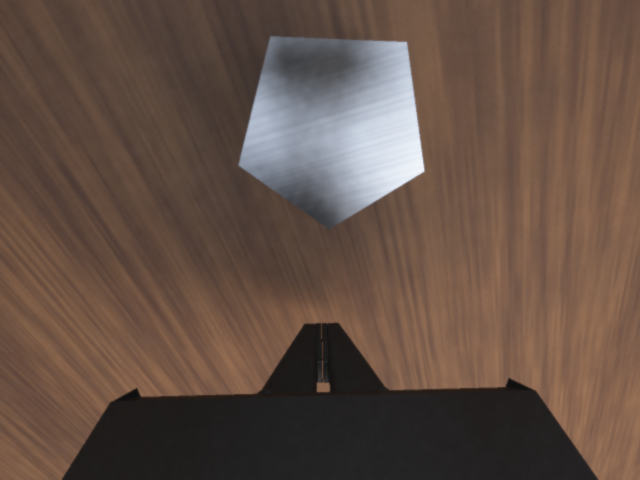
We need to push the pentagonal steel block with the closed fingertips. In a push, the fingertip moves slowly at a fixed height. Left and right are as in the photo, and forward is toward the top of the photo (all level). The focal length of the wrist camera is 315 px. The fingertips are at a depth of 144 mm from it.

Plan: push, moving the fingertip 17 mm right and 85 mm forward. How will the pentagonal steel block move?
It slides, and turns counterclockwise by about 15° (seen from above).

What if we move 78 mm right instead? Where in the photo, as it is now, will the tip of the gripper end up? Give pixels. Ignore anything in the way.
(490, 330)

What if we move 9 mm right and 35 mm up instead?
(349, 402)
